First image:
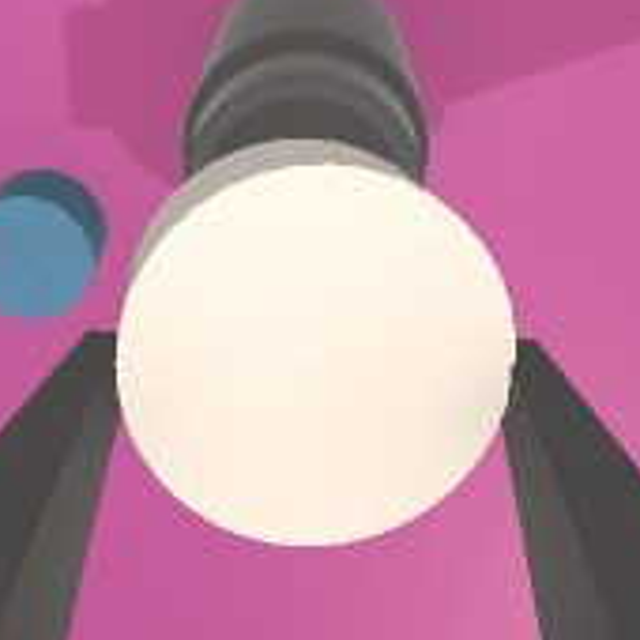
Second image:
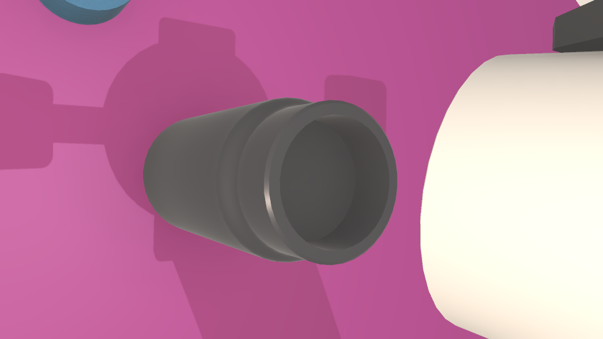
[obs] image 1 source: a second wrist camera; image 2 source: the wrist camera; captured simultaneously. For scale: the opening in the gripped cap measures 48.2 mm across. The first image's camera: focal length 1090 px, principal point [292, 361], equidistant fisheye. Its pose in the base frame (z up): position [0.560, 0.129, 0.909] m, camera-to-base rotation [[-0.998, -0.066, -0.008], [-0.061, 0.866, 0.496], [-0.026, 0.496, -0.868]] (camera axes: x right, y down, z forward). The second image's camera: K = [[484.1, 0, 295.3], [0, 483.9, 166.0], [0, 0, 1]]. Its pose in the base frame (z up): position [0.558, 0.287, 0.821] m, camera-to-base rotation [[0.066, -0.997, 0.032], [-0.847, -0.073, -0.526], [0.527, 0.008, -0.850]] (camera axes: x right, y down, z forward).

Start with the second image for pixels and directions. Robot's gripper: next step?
Swing the gripped cap's tail end 6.3° up in the image and 11.4° closer to the camera, pivoting on its leading end. Then guide it straight on.
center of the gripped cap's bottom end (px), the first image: [299, 310]
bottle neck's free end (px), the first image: [303, 191]
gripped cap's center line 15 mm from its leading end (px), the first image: [310, 340]
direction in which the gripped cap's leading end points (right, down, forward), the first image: [-0.10, -0.32, 0.94]
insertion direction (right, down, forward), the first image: [0.03, -0.50, 0.87]
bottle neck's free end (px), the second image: [338, 182]
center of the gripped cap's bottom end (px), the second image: [496, 193]
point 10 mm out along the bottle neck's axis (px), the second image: [361, 184]
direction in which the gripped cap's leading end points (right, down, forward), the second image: [-0.67, -0.13, 0.73]
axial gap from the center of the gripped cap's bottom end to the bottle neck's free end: 50.6 mm
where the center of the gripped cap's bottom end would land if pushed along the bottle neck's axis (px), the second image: [338, 183]
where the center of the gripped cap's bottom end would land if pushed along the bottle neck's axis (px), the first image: [304, 191]
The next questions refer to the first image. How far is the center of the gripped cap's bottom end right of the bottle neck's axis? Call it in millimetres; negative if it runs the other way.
0.3
